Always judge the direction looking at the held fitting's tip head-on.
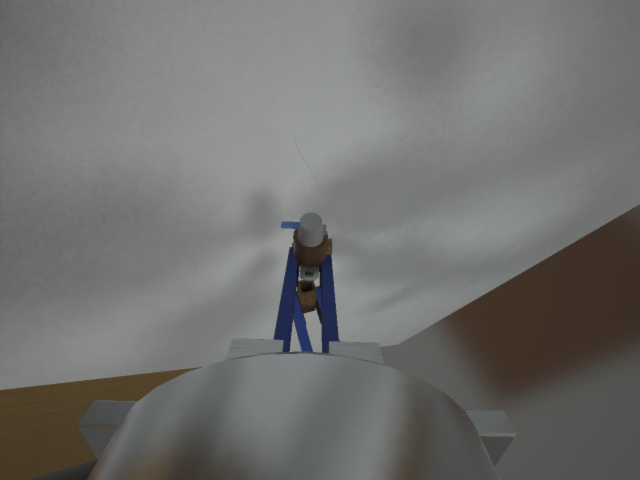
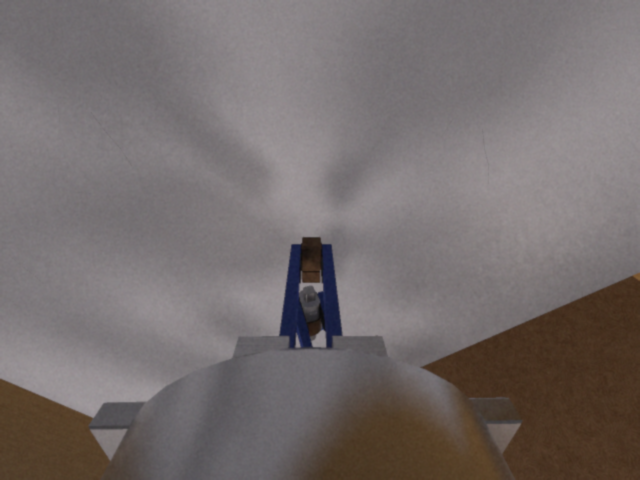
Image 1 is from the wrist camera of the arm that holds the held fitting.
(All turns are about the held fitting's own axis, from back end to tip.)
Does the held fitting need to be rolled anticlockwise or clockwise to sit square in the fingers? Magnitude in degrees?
0°
